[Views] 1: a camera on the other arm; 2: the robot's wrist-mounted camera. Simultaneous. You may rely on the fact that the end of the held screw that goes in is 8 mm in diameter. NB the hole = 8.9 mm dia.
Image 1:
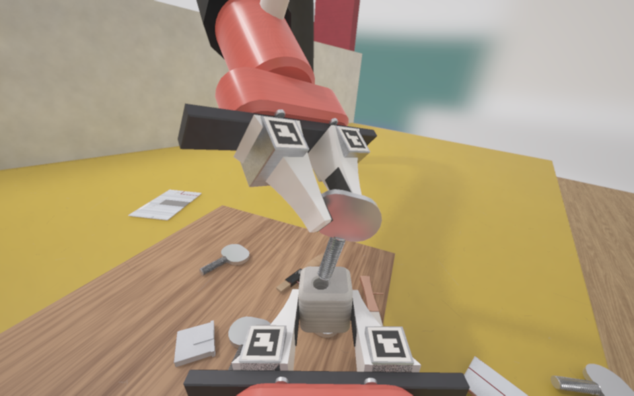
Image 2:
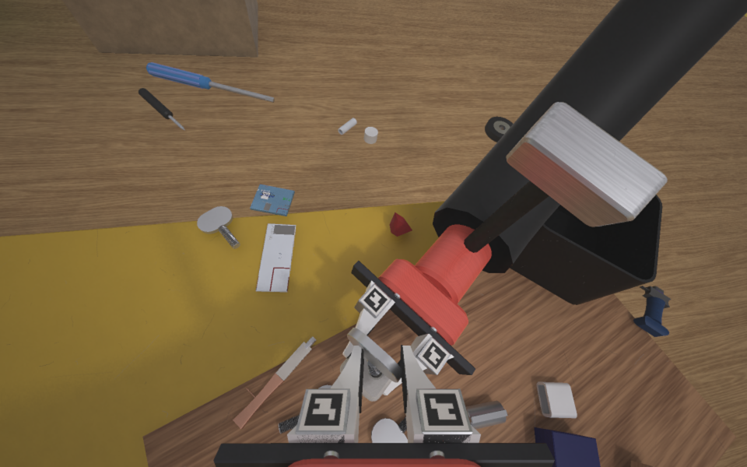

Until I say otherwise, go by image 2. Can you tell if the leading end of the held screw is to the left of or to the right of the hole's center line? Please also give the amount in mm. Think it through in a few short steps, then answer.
Tip at (374, 369), hole at (376, 370)
Gap along the axis ≈ 4.5 mm
Pushed straight in, it lands at (373, 368)
Its miss has a component of 2.7 px to the left
Scale that way ≈ 1.59 px/mm
Offset = 2.7 / 1.59 = 1.7 mm
Answer: left, 1.7 mm
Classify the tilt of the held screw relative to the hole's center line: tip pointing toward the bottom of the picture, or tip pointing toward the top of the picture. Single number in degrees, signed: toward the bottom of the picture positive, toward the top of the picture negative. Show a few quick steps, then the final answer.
Tip at (374, 369)
30 mm back along its center line: (374, 358)
If it were straight, that would be at (385, 369)
The difference has a component of 11.4 px toward the top of the picture
At about 2.13 px/mm, that's 11.4 / 2.13 = 5.4 mm
Its rear end leans asin(5.4 / 30) = 10° that way, so its tip points toward the bottom of the picture
Answer: 10
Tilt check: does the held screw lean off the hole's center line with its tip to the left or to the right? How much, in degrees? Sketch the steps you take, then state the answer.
Tip at (374, 369)
30 mm back along its center line: (374, 358)
If it were straight, that would be at (385, 369)
The difference has a component of 10.7 px to the left
At about 1.9 px/mm, that's 10.7 / 1.9 = 5.6 mm
Its rear end leans asin(5.6 / 30) = 11° that way, so its tip points to the right
Answer: right, 11°
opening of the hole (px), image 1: (320, 282)
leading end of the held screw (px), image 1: (324, 275)
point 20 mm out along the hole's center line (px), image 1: (321, 252)
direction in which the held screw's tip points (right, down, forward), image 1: [-0.26, 0.86, 0.43]
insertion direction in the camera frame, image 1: [-0.01, 0.90, 0.44]
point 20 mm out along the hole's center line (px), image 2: (382, 370)
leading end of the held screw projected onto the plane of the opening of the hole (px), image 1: (324, 281)
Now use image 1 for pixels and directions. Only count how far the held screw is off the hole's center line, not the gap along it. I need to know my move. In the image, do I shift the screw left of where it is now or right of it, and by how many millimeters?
Left of it, 1.7 mm
